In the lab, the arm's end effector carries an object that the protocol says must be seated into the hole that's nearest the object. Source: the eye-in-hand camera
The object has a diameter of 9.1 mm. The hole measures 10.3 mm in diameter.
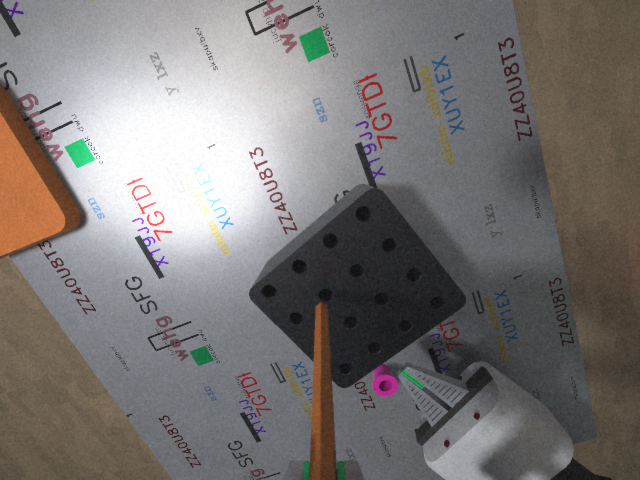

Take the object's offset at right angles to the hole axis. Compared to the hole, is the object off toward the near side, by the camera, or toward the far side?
Toward the near side, 1.8 mm.
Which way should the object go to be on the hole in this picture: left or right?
right
